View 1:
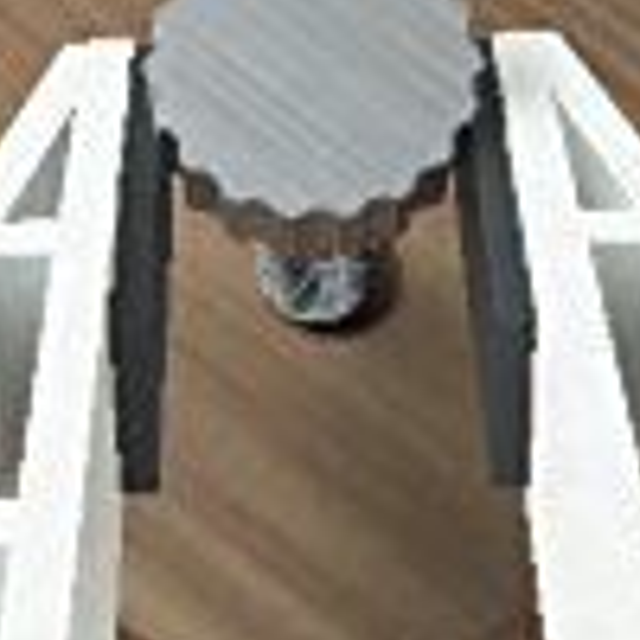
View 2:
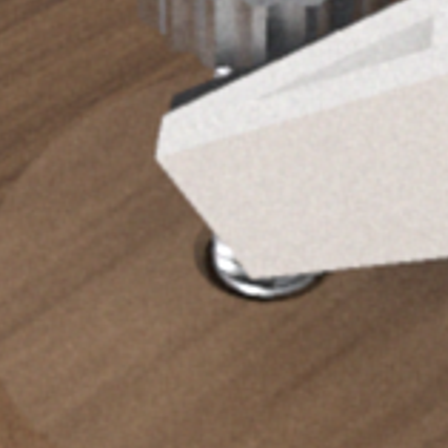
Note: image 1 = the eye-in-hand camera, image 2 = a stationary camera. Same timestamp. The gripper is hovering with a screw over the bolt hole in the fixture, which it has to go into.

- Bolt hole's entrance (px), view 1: (335, 269)
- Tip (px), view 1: (314, 269)
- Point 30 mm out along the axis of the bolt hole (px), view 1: (344, 63)
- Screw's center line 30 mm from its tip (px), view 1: (313, 75)
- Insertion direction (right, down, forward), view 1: [0.03, 0.50, 0.87]
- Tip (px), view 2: (267, 260)
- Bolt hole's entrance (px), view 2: (267, 250)
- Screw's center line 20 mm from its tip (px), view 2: (271, 49)
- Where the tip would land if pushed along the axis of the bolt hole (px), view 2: (267, 264)
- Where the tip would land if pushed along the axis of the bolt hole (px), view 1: (314, 272)
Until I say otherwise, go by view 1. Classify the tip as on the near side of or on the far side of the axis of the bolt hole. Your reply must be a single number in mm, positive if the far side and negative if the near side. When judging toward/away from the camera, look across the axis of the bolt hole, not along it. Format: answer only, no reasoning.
-0.2
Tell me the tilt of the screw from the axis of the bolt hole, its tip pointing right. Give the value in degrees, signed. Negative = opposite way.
+1
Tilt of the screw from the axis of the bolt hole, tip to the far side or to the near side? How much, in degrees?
Far side, 2°
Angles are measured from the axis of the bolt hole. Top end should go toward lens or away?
away
